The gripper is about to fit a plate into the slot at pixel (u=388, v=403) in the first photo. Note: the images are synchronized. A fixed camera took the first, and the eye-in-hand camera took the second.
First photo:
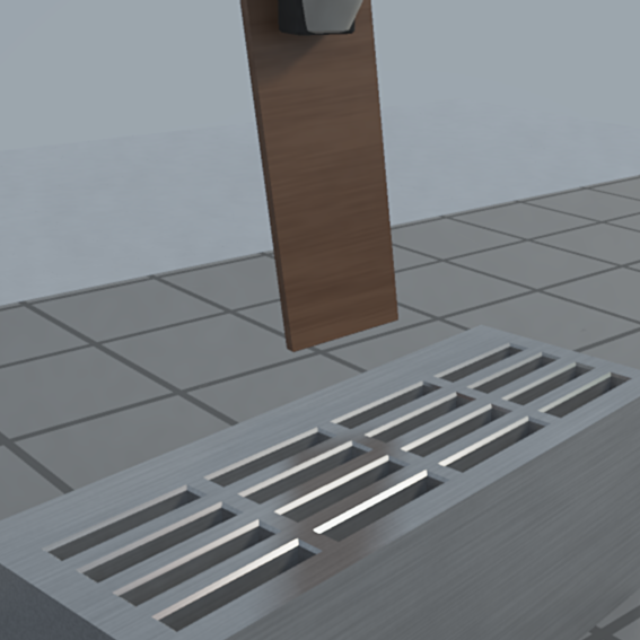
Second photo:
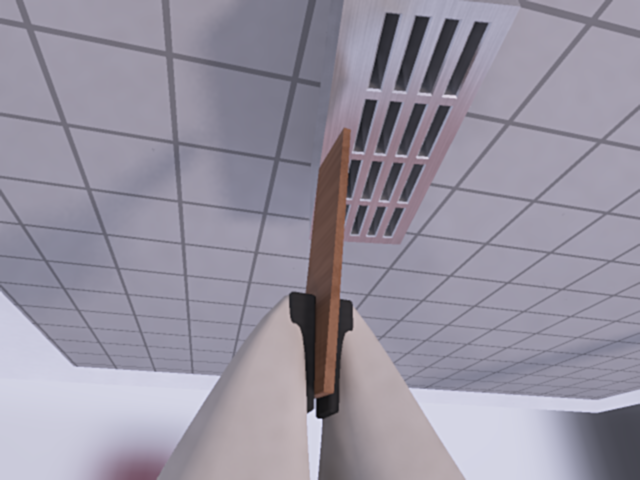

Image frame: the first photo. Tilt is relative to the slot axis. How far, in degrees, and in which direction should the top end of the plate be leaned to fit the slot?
5.5° to the right
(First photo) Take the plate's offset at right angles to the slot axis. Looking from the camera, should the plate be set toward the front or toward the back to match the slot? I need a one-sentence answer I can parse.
It should be set toward the front.
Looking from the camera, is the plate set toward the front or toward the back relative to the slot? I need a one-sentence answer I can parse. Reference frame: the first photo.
It is set toward the back.
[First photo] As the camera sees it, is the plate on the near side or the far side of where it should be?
the far side
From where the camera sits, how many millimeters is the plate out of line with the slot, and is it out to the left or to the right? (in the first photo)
8.4 mm, to the left
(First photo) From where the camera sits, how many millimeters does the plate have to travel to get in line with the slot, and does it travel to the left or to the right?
8.4 mm, to the right
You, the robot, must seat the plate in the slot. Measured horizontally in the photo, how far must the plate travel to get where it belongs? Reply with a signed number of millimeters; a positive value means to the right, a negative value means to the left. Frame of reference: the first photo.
+8.4 mm
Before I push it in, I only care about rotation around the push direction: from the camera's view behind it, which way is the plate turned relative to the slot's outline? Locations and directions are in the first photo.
Clockwise
